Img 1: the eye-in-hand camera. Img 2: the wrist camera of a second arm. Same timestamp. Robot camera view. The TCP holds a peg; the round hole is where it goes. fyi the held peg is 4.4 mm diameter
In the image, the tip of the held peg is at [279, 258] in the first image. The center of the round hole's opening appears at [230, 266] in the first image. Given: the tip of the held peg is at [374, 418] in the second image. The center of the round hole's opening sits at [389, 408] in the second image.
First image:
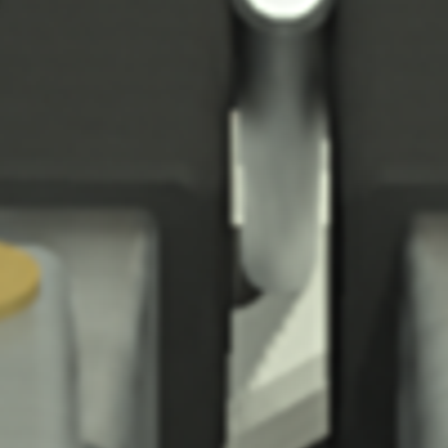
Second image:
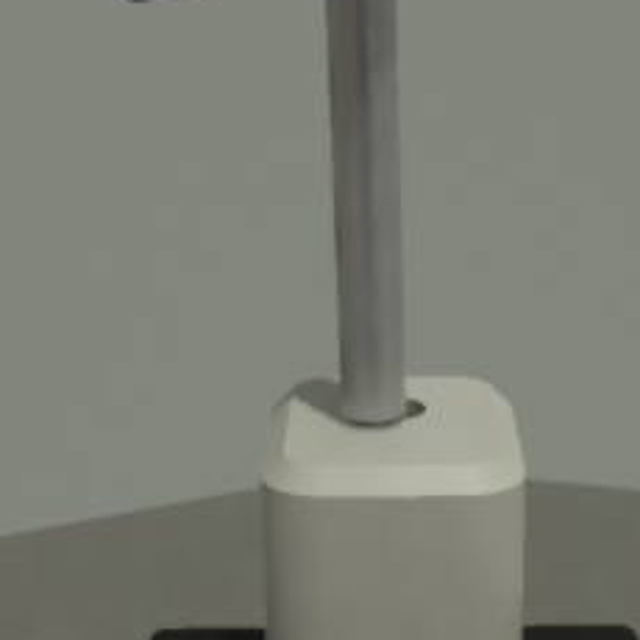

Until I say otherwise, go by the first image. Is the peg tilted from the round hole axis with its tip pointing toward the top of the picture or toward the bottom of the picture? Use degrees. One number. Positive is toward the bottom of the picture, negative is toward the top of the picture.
0.5

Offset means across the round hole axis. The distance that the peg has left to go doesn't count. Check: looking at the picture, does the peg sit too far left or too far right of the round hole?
Too far right

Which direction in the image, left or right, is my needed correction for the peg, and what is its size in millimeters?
Left, 2.9 mm

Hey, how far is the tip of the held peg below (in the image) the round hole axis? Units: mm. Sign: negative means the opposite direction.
-0.4

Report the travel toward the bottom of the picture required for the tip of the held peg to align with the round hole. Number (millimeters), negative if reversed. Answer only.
0.4
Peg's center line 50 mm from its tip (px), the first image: [283, 14]
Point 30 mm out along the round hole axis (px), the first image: [189, 146]
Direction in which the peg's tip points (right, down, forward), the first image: [-0.03, 0.42, 0.91]
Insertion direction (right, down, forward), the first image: [0.03, 0.41, 0.91]
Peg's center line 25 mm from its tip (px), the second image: [362, 43]
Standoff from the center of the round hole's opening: 0.2 mm
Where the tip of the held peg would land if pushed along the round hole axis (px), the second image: [374, 421]
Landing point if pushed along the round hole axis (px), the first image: [280, 259]
